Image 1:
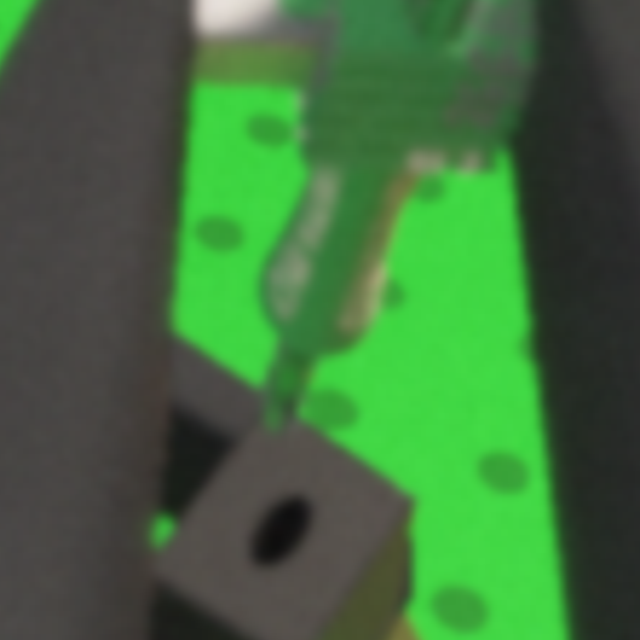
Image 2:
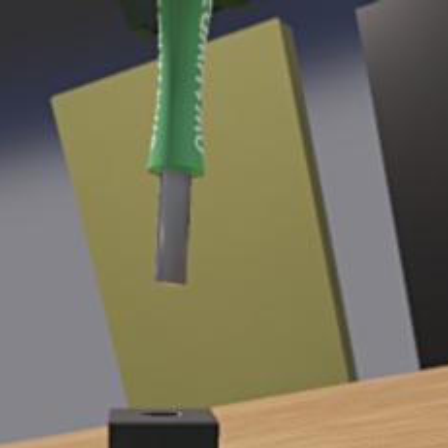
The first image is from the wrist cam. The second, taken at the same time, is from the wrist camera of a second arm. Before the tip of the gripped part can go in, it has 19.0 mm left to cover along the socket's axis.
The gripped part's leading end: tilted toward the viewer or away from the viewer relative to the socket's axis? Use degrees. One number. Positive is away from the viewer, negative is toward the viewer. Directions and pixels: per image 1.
6
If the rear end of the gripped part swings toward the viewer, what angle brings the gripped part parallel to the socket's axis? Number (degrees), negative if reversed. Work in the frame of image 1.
-6
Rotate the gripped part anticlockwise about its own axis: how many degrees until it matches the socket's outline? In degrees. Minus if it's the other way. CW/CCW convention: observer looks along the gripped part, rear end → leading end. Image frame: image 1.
-36
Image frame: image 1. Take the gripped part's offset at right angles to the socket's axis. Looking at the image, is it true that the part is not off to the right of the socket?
Yes
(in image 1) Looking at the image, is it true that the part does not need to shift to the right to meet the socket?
No
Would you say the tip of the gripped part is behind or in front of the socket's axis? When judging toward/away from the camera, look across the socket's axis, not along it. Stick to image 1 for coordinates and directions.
in front
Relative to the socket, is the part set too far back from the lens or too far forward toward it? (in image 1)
Too far forward toward the lens, 0.7 mm.
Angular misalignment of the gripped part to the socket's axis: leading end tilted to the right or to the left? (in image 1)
left
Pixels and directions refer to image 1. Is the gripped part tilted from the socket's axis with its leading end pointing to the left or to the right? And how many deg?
left, 6 degrees
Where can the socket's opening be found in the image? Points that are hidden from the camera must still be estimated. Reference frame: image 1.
[281, 530]
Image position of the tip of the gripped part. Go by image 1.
[280, 398]
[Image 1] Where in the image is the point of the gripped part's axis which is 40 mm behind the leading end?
[390, 91]
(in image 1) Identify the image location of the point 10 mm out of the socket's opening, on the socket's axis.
[288, 459]
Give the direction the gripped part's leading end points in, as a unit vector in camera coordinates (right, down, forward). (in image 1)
[-0.13, 0.55, 0.83]
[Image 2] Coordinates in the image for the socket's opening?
[162, 413]
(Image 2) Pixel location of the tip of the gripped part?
[170, 284]
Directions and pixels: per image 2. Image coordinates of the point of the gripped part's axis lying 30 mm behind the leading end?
[181, 70]
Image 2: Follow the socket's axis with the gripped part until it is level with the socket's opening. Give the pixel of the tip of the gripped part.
[169, 414]
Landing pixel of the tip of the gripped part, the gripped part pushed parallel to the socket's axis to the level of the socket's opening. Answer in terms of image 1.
[266, 538]
